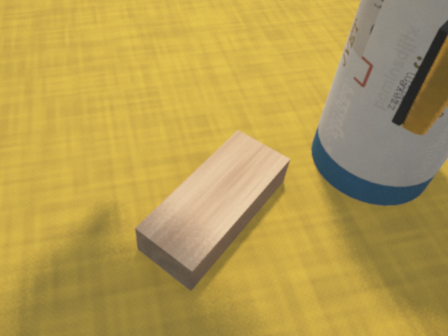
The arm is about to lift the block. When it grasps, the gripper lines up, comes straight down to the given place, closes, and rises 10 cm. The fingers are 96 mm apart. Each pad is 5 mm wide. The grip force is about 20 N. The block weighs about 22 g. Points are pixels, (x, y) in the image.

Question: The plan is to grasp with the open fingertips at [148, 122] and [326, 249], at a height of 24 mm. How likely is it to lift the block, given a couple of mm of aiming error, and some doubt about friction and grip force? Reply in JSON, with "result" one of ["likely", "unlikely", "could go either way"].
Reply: {"result": "unlikely"}
